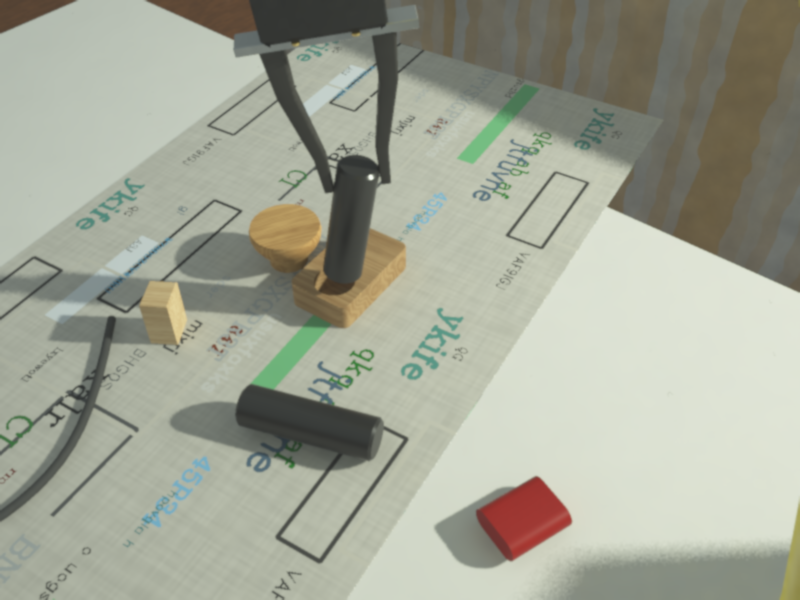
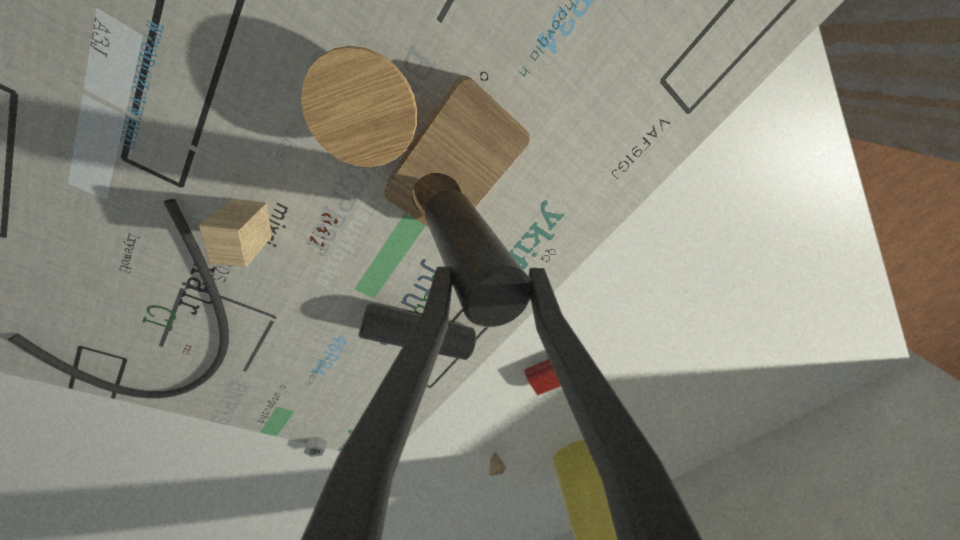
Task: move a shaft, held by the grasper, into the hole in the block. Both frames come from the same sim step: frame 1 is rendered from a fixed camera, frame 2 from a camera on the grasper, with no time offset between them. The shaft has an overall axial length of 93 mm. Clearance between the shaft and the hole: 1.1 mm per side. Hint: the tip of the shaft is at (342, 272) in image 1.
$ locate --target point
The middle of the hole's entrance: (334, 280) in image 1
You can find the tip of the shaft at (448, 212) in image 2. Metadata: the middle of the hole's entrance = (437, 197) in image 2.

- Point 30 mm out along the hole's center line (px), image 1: (332, 250)
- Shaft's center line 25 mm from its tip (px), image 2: (458, 228)
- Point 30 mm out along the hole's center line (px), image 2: (438, 217)
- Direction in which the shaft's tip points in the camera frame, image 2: [-0.29, -0.50, 0.81]
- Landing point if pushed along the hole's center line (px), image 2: (447, 203)
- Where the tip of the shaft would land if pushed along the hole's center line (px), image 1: (343, 284)
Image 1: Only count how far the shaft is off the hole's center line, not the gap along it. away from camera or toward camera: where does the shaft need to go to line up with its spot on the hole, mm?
away from camera, 4.7 mm
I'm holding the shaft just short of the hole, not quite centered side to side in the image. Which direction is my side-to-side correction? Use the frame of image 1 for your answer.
Leftward.
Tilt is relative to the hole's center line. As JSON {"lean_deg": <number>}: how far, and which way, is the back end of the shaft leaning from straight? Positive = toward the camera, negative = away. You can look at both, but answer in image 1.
{"lean_deg": -2}
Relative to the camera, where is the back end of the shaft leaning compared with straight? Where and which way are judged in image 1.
Away from the camera
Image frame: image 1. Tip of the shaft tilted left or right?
Left
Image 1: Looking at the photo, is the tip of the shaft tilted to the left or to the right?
To the left.
